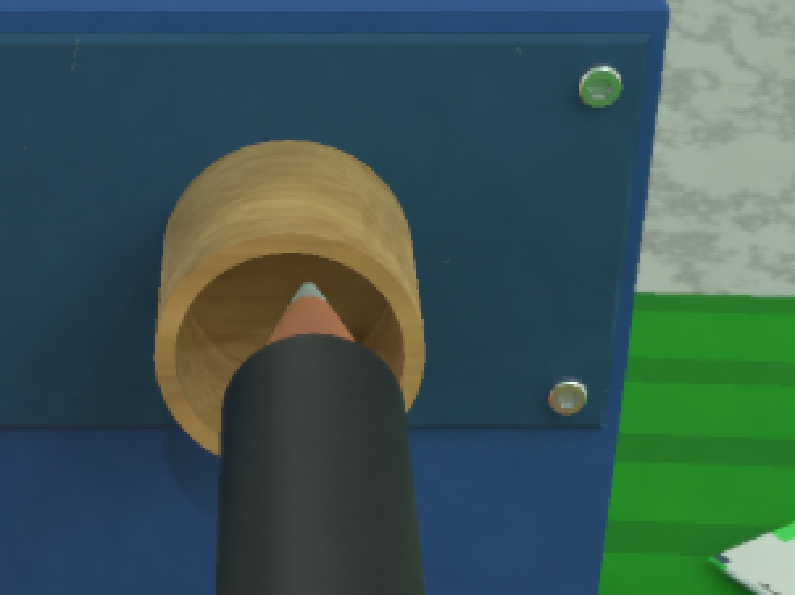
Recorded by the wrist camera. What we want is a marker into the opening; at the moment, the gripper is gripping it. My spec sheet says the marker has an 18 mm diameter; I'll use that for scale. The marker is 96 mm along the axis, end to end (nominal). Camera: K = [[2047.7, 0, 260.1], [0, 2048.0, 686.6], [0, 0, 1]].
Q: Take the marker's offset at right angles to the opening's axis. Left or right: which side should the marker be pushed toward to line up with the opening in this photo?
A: left

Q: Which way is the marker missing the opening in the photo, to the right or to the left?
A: It's missing it to the right.

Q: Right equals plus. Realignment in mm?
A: -2.3 mm

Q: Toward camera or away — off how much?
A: 10.7 mm toward the camera.

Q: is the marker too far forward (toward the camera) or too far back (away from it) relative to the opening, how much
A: too far forward, 10.7 mm

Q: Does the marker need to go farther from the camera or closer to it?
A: Farther from the camera, by 10.7 mm.
